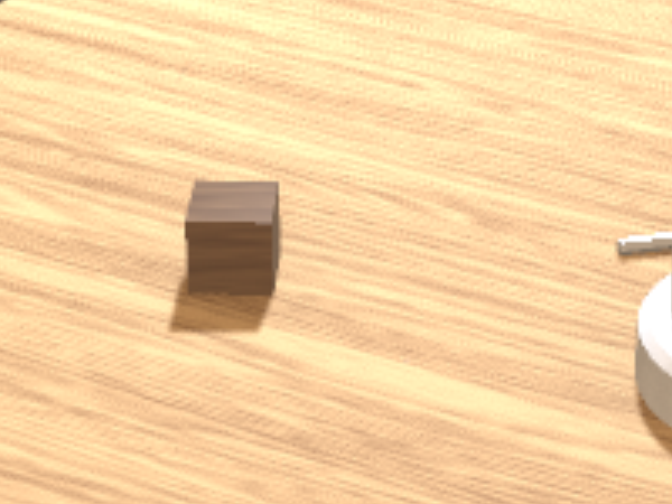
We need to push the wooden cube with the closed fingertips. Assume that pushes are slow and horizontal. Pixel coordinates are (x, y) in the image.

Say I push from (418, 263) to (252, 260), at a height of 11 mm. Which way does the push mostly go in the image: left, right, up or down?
left

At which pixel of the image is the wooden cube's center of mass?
(234, 237)

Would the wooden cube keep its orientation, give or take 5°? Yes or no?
No
